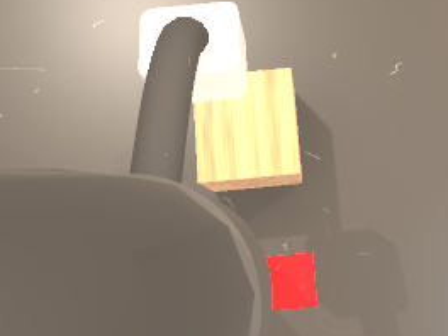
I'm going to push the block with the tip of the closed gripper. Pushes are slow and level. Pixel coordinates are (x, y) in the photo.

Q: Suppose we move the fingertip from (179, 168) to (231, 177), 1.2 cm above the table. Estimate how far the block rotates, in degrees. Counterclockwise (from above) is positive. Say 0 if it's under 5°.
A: 28
